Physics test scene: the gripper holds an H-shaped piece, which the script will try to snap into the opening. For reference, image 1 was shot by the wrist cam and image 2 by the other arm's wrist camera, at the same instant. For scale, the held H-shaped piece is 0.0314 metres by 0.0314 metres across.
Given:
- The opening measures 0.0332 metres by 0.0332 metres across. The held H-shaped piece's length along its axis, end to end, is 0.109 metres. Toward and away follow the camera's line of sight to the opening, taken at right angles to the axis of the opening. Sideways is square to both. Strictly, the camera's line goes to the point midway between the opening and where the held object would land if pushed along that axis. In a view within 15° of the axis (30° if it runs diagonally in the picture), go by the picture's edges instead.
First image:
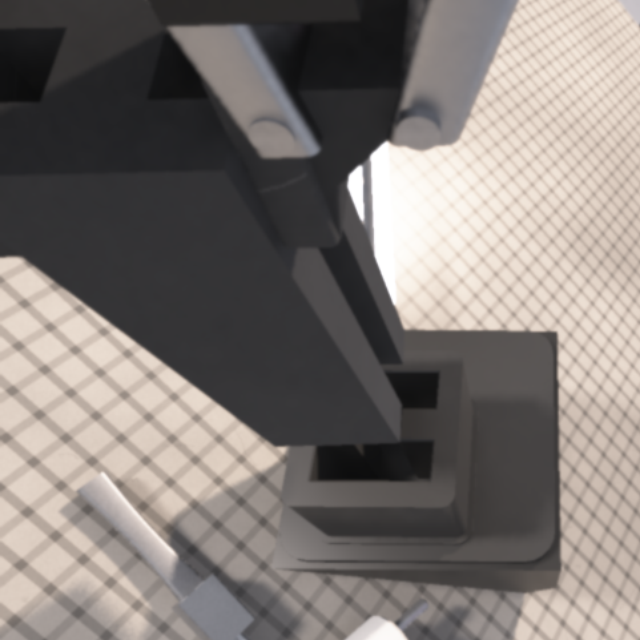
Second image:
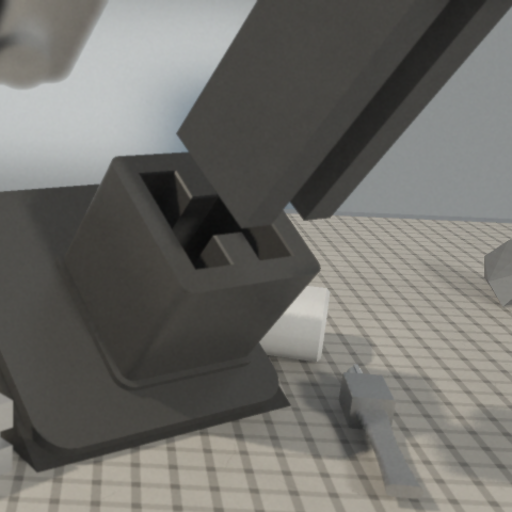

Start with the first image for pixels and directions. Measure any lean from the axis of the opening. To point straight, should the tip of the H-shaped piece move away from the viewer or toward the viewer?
toward
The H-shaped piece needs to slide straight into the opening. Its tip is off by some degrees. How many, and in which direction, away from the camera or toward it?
3.3 degrees, away from the camera.
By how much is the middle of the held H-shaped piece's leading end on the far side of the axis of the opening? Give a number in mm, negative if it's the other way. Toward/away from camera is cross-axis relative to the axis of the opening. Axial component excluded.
+5.4
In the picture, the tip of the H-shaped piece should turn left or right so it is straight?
left
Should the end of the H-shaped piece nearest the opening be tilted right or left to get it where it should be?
left
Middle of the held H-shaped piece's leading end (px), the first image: (342, 386)
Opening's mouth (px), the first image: (376, 423)
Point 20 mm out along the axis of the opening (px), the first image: (361, 397)
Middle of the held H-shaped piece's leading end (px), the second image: (253, 176)
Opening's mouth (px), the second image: (216, 214)
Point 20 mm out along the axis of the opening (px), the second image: (251, 161)
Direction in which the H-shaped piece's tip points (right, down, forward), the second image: [-0.38, 0.60, 0.70]
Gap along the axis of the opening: 20.3 mm
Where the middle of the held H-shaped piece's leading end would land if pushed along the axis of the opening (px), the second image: (217, 230)
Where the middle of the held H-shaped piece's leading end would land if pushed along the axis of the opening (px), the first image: (359, 414)
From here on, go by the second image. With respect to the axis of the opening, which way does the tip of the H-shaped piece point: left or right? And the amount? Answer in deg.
Left, 1.9°
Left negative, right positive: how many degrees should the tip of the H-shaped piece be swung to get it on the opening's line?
1.9°
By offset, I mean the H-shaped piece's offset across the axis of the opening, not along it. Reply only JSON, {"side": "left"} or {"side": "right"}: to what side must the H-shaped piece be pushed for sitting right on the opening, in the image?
{"side": "left"}
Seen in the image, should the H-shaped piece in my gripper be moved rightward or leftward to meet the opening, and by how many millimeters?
Leftward, 2.5 mm
